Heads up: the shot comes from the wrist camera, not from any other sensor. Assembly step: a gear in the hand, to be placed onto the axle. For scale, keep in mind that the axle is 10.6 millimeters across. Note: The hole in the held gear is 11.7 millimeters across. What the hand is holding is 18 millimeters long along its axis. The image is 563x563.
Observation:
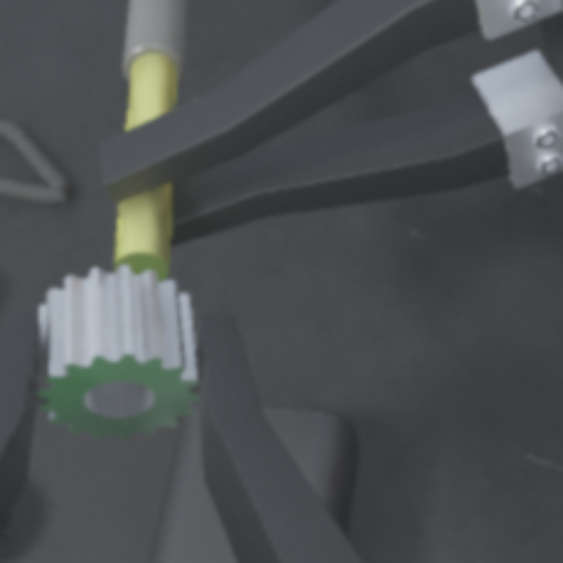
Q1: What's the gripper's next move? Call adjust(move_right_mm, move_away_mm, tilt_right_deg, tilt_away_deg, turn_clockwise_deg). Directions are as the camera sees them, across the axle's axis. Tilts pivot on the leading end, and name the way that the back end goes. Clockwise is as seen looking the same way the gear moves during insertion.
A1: adjust(4.0, 5.0, -6, 0, 0)
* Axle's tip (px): (141, 270)
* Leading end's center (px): (116, 314)
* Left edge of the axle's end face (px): (114, 268)
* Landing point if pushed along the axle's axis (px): (121, 251)
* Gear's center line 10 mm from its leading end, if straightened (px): (112, 360)
